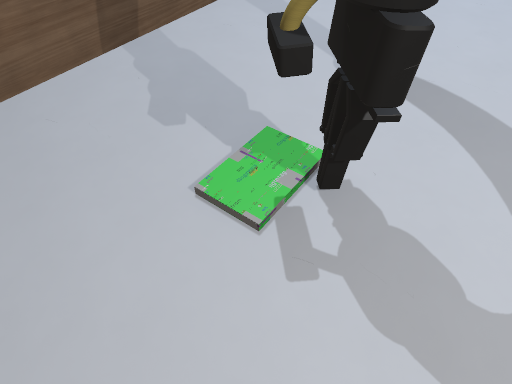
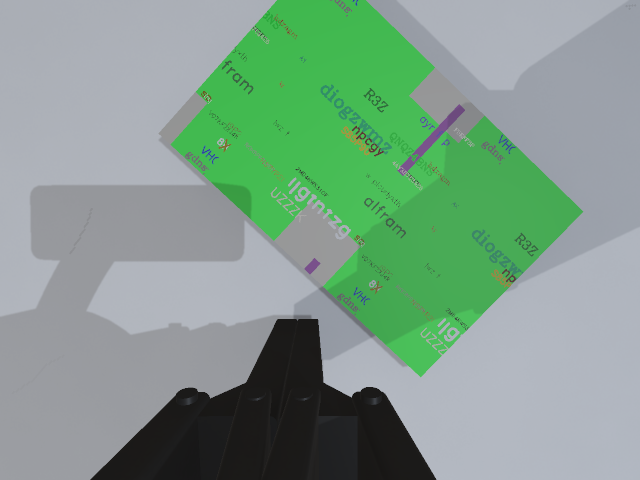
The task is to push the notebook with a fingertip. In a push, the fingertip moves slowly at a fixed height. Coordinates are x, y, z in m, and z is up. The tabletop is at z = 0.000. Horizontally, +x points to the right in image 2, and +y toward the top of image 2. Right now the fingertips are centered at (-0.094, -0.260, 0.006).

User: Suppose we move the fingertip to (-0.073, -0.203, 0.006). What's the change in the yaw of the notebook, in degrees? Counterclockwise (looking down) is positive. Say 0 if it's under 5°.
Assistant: 0
